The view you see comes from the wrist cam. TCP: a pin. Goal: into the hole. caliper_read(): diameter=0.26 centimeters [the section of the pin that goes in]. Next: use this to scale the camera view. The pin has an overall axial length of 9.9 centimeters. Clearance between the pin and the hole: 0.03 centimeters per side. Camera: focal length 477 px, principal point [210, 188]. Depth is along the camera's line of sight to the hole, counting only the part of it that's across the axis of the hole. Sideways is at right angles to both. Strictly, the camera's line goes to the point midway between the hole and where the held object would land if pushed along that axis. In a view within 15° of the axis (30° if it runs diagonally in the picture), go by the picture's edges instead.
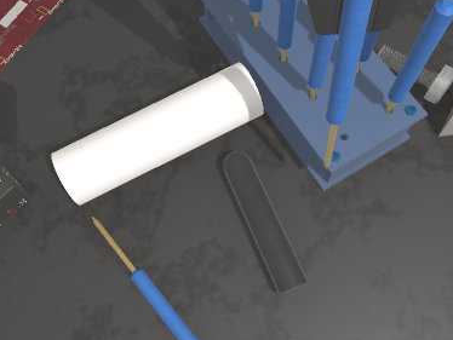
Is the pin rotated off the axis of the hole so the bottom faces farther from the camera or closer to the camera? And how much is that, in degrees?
closer, 7 degrees

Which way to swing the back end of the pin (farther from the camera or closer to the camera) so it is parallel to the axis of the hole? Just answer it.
closer

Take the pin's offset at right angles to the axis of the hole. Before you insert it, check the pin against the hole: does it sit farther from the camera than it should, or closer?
Closer

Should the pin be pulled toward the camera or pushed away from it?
pushed

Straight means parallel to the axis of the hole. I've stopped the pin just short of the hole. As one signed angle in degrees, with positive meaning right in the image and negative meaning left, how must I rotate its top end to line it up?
5°

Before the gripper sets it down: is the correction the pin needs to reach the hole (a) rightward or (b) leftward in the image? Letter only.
a

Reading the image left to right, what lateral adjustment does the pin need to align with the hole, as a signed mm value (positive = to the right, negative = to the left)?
+2 mm
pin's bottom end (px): [326, 168]
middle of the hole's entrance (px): [343, 136]
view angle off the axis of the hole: 26 degrees
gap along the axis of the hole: 7 mm
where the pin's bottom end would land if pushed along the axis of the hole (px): [323, 173]
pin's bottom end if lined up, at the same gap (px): [346, 129]
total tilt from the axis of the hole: 8 degrees
